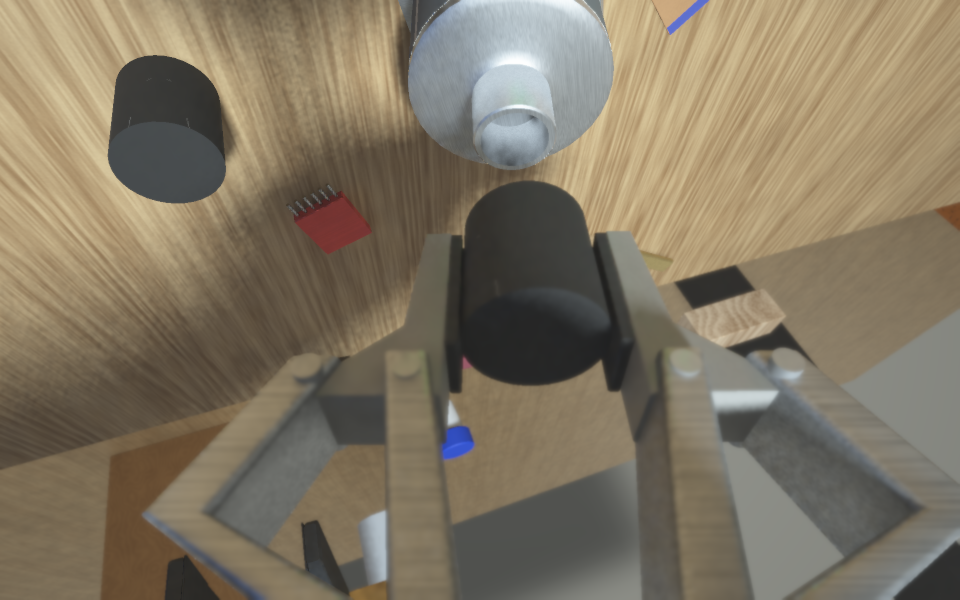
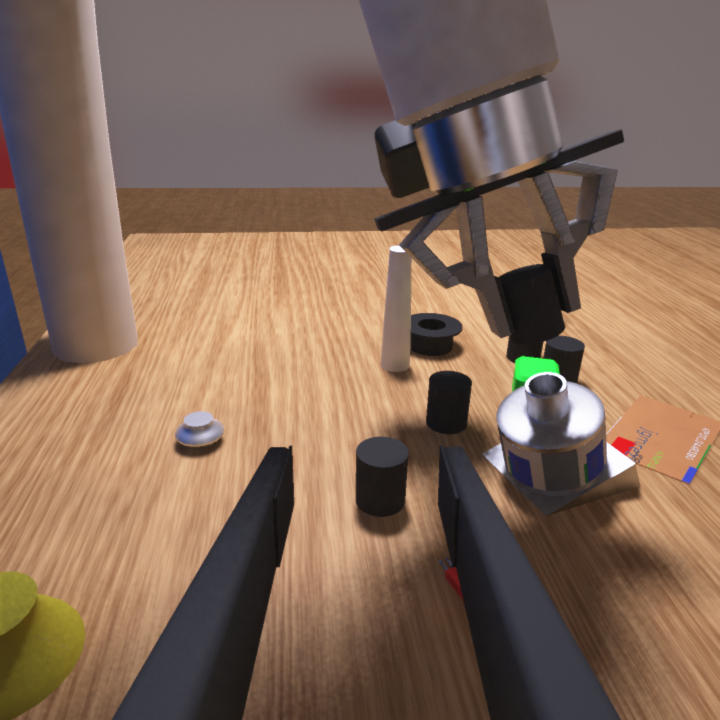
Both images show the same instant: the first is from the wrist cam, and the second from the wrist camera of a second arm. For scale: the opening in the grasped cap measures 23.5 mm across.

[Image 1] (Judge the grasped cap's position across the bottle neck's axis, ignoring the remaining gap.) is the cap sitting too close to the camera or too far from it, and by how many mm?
too close to the camera, 2 mm

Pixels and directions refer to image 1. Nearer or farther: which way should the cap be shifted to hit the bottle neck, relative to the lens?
Farther

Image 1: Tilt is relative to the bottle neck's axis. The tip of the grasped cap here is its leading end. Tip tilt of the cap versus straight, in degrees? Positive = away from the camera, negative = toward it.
+15°

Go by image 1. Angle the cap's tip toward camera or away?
toward

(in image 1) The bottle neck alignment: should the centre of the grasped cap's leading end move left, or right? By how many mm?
0 mm
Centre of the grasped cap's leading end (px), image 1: (524,232)
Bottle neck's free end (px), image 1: (514,141)
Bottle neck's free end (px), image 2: (545,384)
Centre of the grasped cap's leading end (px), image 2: (537,333)
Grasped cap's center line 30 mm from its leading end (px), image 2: (522,277)
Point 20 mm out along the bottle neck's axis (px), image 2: (541,353)
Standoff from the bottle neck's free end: 31 mm
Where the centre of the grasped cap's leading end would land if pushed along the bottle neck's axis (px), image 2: (543,382)
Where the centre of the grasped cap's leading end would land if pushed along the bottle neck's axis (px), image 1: (515,134)
